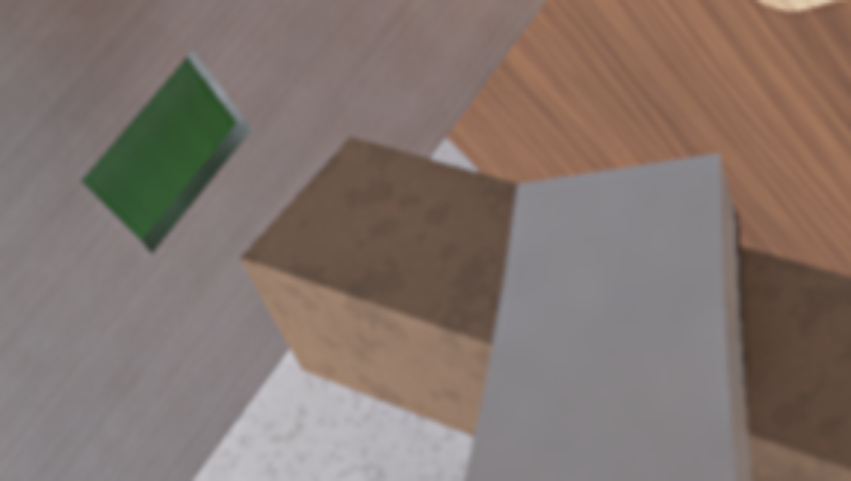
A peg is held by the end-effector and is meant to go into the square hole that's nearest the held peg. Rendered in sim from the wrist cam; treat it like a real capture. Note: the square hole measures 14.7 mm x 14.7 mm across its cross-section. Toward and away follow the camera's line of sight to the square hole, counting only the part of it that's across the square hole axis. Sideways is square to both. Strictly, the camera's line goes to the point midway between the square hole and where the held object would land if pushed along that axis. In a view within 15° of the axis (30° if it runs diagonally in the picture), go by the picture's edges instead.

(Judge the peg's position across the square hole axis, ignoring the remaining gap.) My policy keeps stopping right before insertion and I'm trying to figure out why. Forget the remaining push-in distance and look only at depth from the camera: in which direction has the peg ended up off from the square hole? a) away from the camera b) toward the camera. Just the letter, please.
b
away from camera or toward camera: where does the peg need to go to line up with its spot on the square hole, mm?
away from camera, 0.9 mm
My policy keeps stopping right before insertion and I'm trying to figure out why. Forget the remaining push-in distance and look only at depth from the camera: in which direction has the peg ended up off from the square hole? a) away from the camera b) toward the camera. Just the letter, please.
b
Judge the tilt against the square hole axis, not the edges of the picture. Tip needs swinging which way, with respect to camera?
Toward the camera.
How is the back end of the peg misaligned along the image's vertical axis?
Tilted up
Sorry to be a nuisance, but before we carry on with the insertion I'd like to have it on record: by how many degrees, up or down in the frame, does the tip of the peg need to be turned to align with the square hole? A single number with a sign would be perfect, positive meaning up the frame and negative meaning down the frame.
+8°
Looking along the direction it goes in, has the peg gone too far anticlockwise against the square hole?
No
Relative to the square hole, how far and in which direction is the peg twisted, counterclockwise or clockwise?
It's twisted 13° clockwise.
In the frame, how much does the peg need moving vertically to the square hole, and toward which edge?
1.0 mm, toward the top edge
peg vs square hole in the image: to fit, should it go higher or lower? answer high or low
high
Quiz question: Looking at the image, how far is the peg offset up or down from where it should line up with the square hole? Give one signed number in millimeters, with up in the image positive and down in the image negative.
-1.0 mm
